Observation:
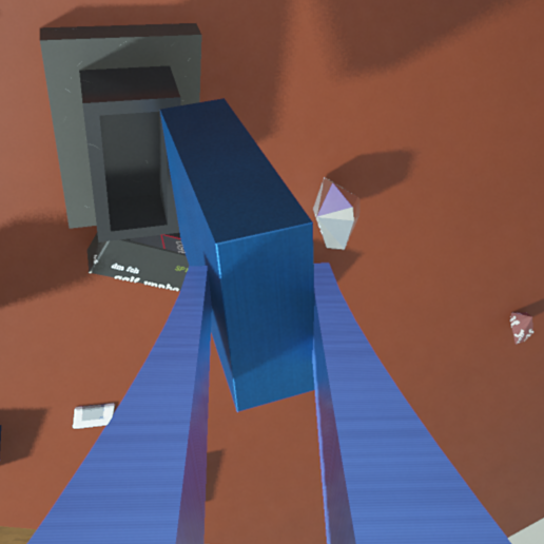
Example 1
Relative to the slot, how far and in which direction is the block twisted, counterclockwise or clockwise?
It's twisted 6° counterclockwise.

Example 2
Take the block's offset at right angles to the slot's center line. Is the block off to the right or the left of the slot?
It's off to the right.

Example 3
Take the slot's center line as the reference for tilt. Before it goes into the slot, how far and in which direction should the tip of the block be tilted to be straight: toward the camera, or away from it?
11° toward the camera

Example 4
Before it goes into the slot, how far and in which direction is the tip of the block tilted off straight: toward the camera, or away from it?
11° away from the camera

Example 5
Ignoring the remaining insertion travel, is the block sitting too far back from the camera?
No.

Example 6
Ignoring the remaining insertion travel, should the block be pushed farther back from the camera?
Yes.
